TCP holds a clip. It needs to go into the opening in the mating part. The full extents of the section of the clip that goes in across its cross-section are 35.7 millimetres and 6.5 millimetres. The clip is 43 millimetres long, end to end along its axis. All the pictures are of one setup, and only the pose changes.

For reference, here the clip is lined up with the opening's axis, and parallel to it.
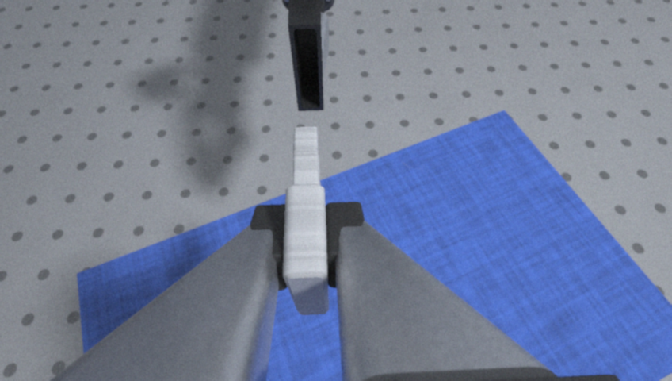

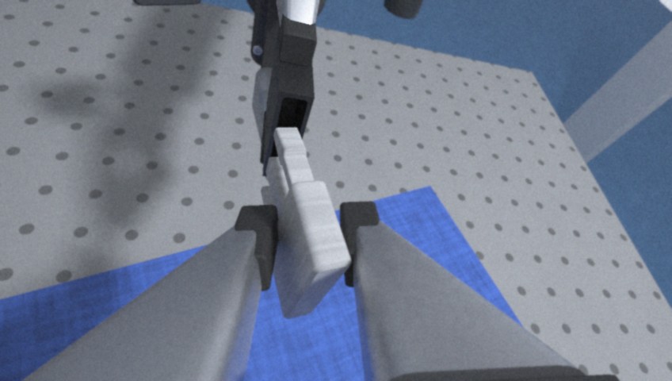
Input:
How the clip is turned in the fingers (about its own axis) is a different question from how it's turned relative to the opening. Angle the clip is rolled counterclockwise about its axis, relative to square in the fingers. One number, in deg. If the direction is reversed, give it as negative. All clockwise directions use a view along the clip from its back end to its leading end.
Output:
-17
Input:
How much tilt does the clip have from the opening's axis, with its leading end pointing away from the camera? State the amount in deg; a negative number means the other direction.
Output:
-5
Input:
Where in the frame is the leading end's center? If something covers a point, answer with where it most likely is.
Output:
(277, 163)
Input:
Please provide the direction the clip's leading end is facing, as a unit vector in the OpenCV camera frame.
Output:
[-0.30, -0.83, 0.48]

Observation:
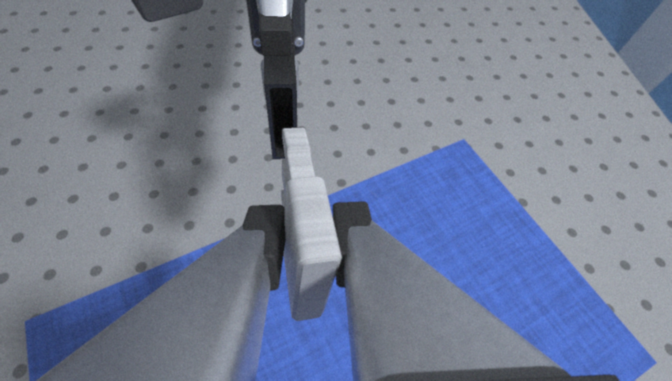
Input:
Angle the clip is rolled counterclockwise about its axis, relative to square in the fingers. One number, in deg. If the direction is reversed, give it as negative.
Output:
-8
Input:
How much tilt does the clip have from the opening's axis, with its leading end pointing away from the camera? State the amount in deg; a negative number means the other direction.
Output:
+3
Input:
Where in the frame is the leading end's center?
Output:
(291, 165)
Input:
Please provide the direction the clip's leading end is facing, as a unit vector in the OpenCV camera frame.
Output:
[-0.20, -0.79, 0.57]

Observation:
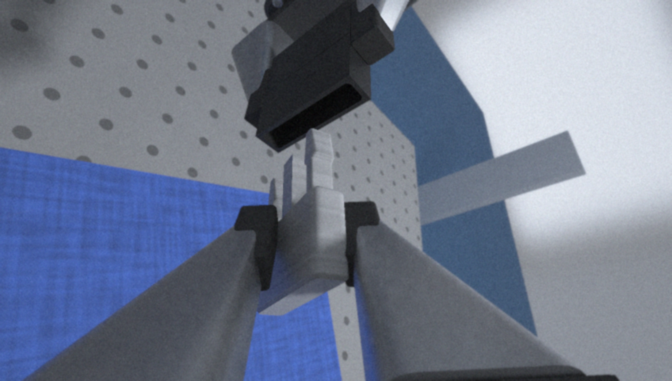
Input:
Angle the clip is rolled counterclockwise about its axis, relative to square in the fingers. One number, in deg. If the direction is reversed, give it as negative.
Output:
-29
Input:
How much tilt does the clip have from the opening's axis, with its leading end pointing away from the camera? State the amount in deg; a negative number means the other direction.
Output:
-5
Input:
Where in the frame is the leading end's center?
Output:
(297, 160)
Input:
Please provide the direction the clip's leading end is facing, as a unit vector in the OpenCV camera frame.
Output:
[-0.04, -0.86, 0.51]

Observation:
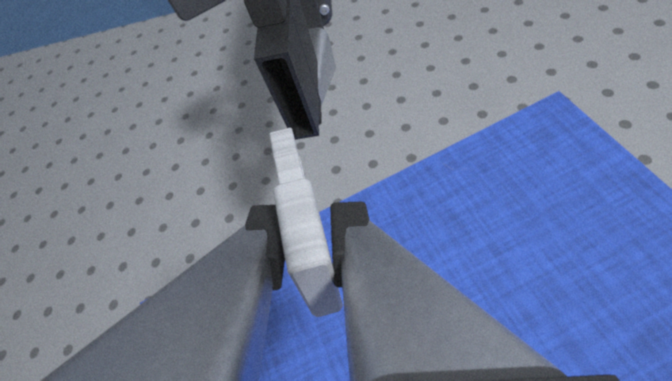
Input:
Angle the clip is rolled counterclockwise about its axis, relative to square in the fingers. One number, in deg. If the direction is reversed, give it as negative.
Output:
+6
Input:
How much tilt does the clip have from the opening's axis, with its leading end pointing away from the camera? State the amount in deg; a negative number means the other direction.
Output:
+5
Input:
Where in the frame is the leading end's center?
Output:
(291, 164)
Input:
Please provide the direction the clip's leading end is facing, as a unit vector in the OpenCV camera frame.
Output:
[-0.24, -0.80, 0.55]
